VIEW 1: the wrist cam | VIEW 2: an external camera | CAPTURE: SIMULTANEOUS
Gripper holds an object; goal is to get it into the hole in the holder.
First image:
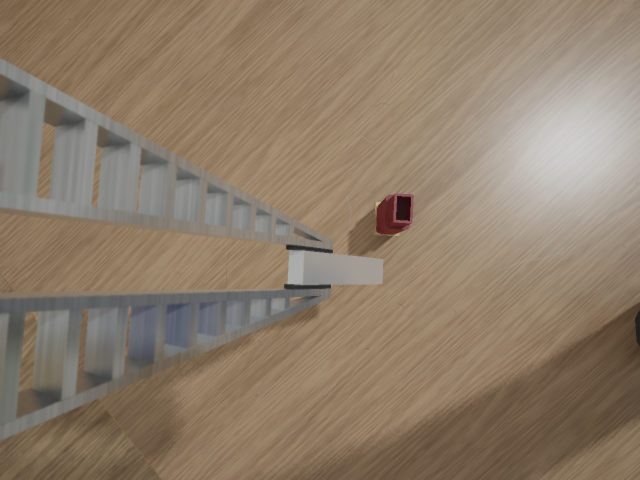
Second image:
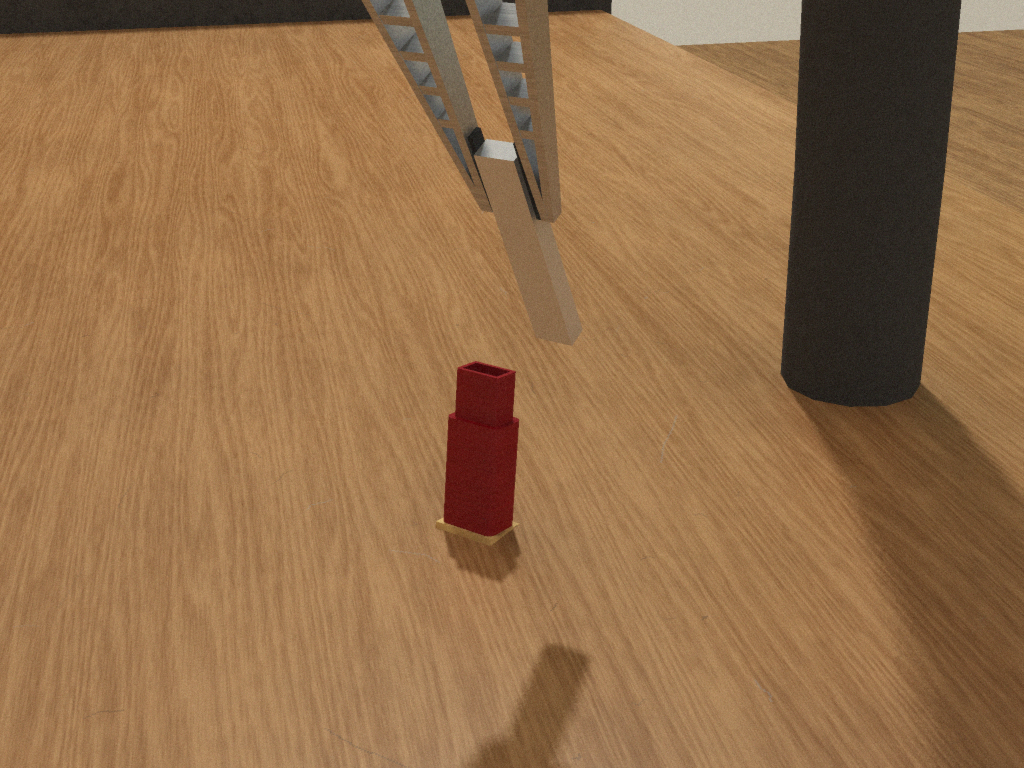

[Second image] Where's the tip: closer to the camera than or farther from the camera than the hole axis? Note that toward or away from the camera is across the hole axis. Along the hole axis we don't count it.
closer
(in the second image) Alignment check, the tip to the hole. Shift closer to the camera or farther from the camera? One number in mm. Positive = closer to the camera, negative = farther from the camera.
-31.0
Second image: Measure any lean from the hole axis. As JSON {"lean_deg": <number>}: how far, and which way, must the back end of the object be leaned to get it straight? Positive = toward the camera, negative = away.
{"lean_deg": -29.3}
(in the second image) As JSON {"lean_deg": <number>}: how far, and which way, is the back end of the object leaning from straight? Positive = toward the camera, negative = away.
{"lean_deg": 29.3}
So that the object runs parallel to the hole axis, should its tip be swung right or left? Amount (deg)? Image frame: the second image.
left, 16.8°
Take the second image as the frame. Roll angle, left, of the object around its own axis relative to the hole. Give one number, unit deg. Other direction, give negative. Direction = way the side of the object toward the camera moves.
-0.8
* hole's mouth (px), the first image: (403, 208)
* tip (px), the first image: (376, 271)
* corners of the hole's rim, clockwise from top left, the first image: (397, 195), (411, 196), (410, 220), (395, 220)
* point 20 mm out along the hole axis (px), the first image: (411, 202)
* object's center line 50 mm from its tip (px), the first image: (318, 268)
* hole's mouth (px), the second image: (486, 369)
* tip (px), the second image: (559, 333)
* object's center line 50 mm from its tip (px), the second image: (514, 196)
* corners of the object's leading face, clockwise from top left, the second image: (546, 321), (582, 329), (572, 345), (535, 337)
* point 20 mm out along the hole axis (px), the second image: (490, 306)
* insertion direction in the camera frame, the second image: [-0.06, 0.95, 0.30]
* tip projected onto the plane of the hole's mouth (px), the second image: (554, 406)
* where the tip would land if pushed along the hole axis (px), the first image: (370, 270)
